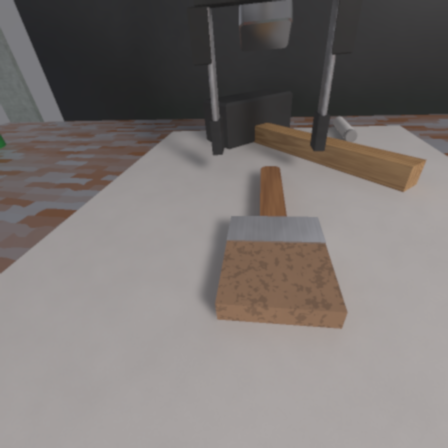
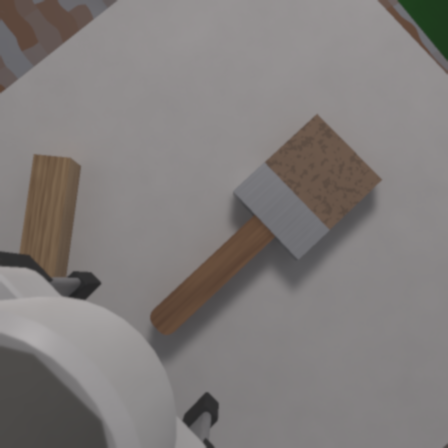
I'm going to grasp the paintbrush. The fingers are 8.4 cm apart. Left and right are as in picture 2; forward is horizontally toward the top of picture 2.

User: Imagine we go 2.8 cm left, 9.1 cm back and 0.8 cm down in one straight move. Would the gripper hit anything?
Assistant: Yes
